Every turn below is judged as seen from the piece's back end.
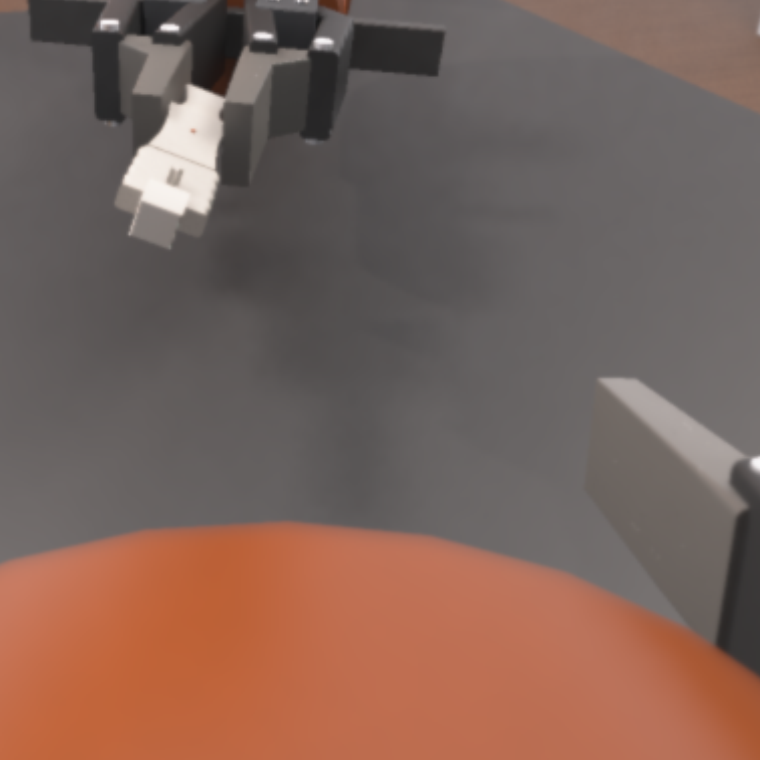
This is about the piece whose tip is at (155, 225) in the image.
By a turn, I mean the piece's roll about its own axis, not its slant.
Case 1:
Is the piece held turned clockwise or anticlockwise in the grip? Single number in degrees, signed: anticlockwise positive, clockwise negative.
17.1
